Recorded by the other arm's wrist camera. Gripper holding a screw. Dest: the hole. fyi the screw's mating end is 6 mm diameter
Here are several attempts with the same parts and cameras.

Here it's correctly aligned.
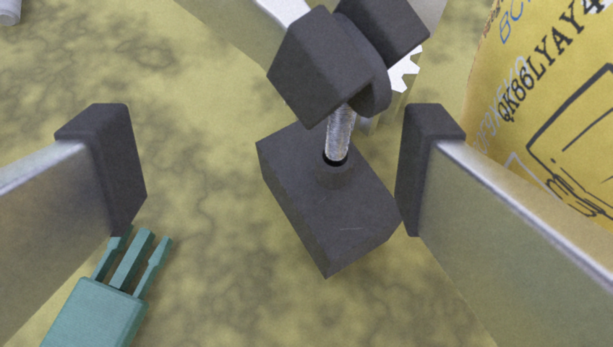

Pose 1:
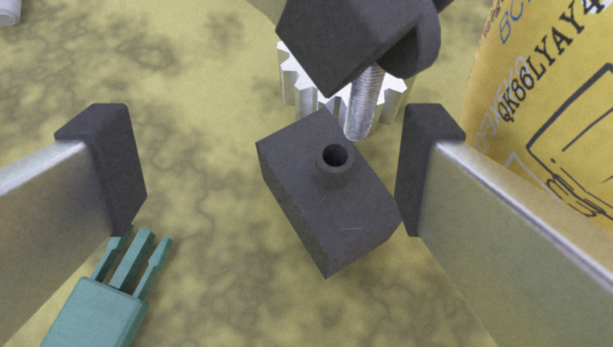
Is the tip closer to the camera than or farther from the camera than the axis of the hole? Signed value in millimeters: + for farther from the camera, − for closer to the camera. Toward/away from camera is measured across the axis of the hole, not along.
-2
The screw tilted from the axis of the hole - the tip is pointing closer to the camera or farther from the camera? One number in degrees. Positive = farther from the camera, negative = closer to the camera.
0
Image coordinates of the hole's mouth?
(335, 155)
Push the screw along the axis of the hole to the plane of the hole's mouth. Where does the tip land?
(347, 165)

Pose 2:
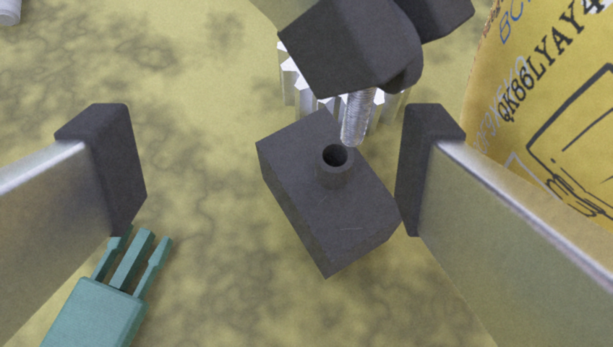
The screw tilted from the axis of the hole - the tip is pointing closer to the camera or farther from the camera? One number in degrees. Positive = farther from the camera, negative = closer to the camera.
0
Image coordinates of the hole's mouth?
(335, 155)
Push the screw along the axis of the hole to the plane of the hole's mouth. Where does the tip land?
(347, 155)

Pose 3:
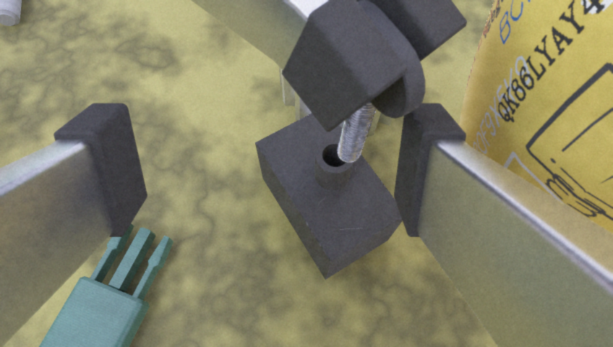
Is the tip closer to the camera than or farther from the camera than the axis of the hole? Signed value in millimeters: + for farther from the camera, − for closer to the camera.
-3
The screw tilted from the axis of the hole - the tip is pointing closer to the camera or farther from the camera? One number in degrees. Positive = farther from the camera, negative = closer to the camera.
0
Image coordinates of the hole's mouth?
(335, 155)
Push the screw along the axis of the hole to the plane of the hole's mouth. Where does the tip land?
(345, 167)

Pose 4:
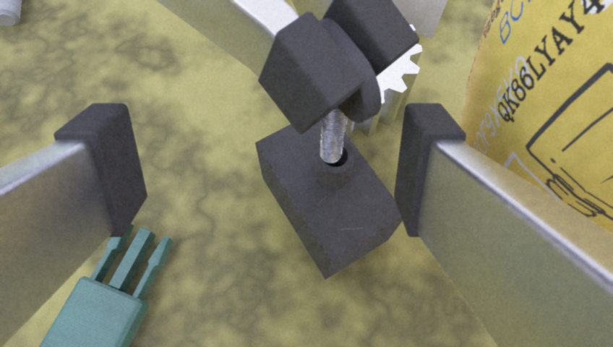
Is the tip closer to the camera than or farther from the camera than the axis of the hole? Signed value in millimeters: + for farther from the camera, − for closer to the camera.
-1
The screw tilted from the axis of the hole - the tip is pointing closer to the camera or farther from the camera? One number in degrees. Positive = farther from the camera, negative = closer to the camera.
1
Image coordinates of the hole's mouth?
(335, 155)
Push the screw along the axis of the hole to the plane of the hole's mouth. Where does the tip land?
(330, 156)

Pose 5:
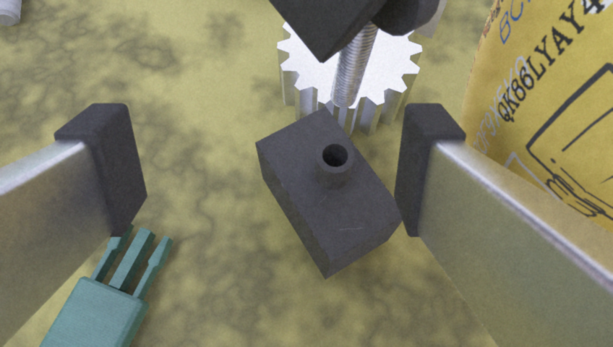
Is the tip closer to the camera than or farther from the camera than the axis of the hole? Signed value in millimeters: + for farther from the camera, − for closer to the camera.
2
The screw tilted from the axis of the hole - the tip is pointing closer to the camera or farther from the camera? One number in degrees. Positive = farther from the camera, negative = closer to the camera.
3
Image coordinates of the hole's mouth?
(335, 155)
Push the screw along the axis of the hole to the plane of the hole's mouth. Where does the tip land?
(335, 147)

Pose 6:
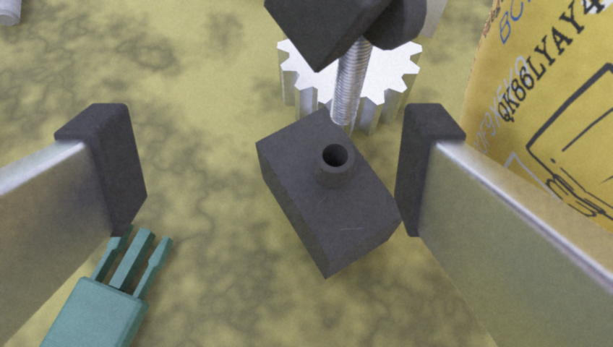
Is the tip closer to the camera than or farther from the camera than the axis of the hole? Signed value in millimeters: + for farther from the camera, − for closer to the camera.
0
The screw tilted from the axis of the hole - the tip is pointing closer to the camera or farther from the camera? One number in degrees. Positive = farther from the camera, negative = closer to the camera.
-1
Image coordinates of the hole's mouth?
(335, 155)
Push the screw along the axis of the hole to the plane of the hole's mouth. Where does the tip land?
(335, 155)
